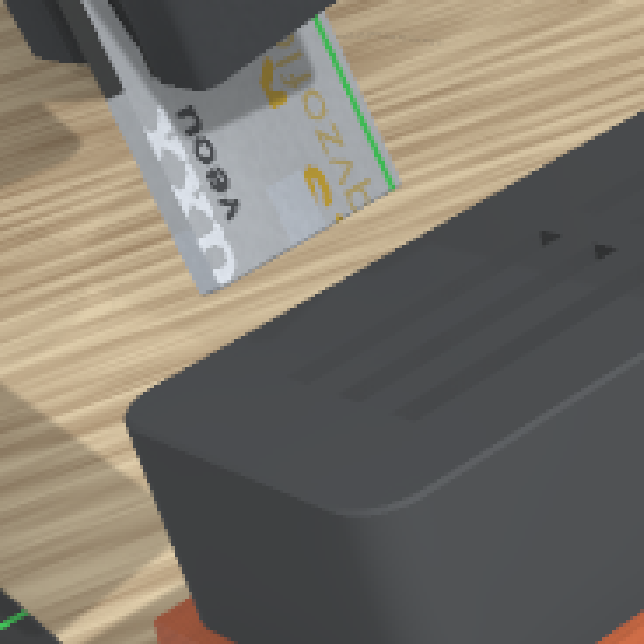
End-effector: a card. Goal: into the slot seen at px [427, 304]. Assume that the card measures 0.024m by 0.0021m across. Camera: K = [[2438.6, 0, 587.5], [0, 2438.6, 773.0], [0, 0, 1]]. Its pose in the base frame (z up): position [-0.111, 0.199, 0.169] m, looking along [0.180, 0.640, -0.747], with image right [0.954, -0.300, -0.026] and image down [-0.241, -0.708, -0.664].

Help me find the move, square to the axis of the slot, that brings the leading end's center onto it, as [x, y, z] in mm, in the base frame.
[6.1, -9.6, 3.5]
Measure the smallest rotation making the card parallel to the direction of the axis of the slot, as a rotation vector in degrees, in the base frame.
[17, 7, 0]
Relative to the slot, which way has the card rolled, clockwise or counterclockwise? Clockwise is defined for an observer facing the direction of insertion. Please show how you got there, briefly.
Across its leading end, its midline runs from (297, 242) to (316, 235)
Matched to the slot, that would run from (300, 241) to (313, 237)
So it's rolled about 21° counterclockwise
Answer: counterclockwise
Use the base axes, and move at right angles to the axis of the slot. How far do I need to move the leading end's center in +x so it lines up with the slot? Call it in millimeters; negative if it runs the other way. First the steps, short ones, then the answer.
Move right ≈ 7.1 mm, along [0.99, -0.06, 0.15]
Move away from the camera ≈ -9.5 mm, along [0.10, 0.96, -0.26]
x: 7.1 × 0.99 + -9.5 × 0.1 = 6.1 mm
Answer: 6.1
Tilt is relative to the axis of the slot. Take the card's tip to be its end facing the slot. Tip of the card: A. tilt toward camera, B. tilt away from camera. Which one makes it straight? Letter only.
B
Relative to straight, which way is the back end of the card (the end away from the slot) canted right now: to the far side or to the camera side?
Far side
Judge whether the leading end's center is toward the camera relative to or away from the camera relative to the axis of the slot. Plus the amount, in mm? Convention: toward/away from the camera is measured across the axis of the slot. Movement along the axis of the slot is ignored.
away, 9.5 mm
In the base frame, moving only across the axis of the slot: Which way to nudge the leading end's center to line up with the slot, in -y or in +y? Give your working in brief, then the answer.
Move right ≈ 7.1 mm, along [0.99, -0.06, 0.15]
Move away from the camera ≈ -9.5 mm, along [0.10, 0.96, -0.26]
y: 7.1 × -0.06 + -9.5 × 0.96 = -9.5 mm
Answer: -y
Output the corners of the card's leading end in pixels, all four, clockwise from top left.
(201, 297), (384, 192), (403, 185), (221, 290)
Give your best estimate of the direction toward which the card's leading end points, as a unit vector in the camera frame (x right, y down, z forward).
[0.40, 0.86, 0.31]
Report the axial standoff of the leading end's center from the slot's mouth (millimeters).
3.9 mm
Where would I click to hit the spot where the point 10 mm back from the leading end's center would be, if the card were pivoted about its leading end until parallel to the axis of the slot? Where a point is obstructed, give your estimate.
(266, 114)
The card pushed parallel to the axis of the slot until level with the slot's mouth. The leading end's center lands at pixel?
(321, 285)
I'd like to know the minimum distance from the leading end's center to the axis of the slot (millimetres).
11.9 mm
